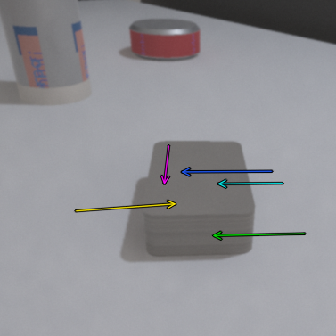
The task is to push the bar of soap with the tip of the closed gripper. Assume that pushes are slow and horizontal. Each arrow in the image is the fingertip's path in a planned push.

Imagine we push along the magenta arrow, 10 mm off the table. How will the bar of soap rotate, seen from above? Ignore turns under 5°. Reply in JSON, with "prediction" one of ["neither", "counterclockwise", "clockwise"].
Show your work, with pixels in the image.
The push goes from [168, 145] to [164, 183].
In the image, it goes mostly down.
The center of mass is at [198, 191].
The push's line passes left of the center of mass.
Pushing down, left of the center of mass, turns it counterclockwise.
Answer: {"prediction": "counterclockwise"}
